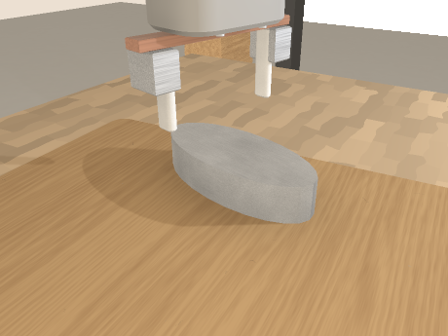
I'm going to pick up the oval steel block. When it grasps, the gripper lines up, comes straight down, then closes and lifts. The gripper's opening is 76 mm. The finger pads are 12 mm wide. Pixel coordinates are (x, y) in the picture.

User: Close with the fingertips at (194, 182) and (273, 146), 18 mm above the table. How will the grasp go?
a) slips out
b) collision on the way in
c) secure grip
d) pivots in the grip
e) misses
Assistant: c
